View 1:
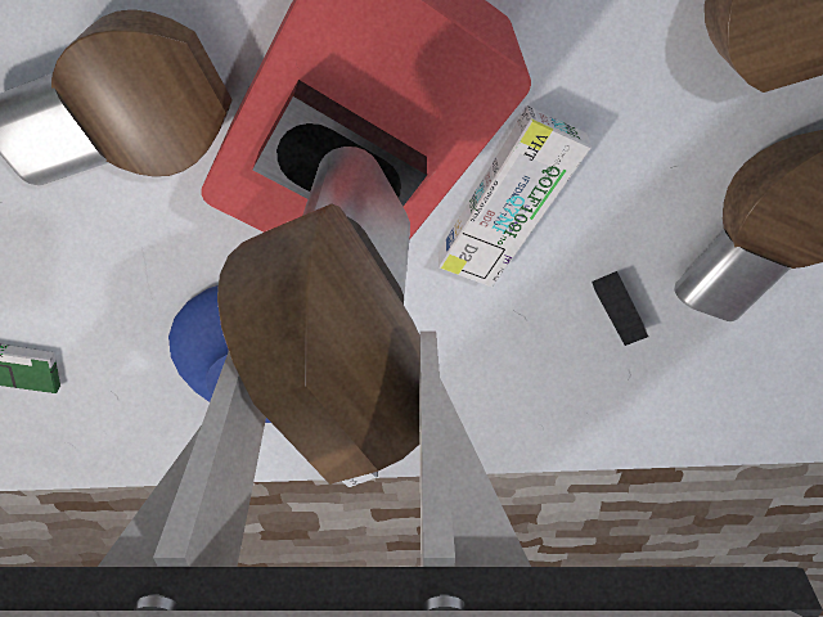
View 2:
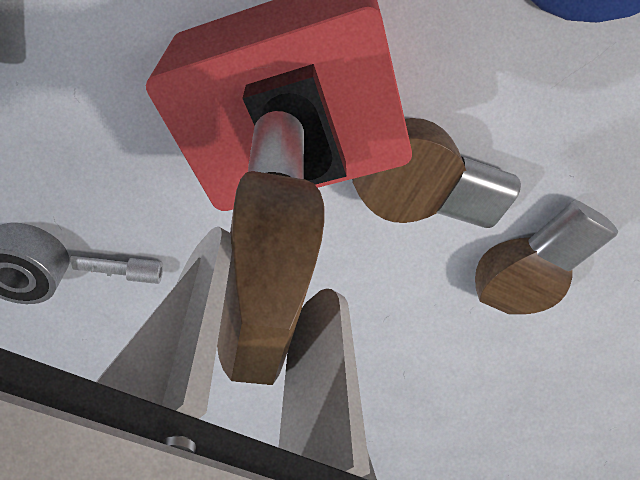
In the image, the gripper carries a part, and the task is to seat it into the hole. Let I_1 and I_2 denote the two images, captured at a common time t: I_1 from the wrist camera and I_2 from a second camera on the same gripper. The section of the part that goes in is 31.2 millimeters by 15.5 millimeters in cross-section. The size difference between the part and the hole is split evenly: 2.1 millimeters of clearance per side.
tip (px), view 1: [366, 198]
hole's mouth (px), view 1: [340, 172]
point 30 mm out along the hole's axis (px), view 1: [329, 238]
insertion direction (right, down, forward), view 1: [0.00, -0.67, 0.74]
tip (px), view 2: [275, 151]
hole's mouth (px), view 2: [297, 139]
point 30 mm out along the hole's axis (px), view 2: [294, 191]
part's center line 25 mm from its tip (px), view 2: [271, 202]
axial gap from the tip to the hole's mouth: 1.4 cm
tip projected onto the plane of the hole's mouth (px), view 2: [278, 129]
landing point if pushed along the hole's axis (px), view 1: [368, 169]
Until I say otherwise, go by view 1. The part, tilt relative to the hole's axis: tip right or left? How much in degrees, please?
3° right
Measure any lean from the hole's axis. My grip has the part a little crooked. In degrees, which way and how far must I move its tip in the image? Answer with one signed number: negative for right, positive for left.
3°
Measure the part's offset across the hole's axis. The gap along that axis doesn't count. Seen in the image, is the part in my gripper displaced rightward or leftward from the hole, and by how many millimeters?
Rightward, 8 mm
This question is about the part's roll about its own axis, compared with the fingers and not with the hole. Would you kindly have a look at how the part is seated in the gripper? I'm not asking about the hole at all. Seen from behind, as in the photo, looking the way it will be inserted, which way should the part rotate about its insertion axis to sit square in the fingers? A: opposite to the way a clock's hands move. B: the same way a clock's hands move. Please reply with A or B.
B
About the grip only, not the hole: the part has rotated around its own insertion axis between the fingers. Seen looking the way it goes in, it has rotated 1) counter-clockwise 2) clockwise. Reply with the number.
1
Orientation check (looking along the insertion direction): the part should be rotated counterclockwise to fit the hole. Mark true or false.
True
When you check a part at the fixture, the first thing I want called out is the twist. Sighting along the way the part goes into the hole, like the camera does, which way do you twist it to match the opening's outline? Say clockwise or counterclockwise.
counterclockwise
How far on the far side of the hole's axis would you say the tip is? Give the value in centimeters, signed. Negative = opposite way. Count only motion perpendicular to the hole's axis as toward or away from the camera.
-0.2
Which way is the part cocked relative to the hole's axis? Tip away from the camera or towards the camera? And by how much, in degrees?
1° away
